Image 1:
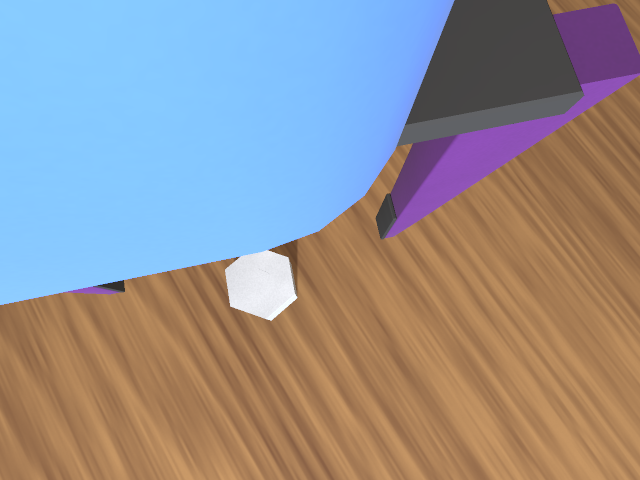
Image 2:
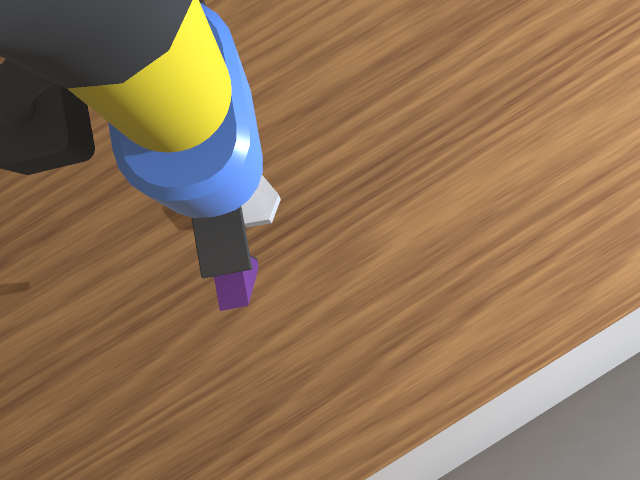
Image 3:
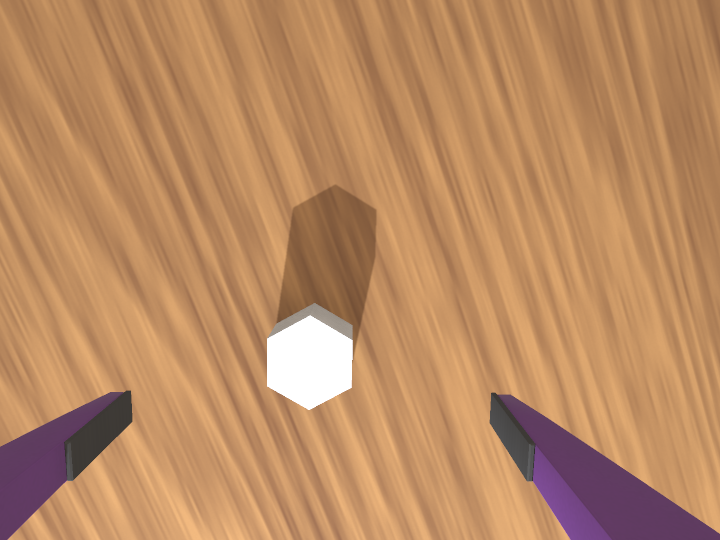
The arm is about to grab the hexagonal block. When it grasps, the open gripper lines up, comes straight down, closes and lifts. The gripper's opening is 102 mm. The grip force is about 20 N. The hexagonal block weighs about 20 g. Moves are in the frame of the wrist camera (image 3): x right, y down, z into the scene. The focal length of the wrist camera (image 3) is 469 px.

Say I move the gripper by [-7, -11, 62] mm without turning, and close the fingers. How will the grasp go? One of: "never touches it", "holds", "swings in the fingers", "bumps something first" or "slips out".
holds

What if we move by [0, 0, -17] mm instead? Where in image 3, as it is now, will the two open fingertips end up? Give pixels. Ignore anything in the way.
[99, 425] and [508, 427]

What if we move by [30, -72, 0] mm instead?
[239, 151] and [595, 157]
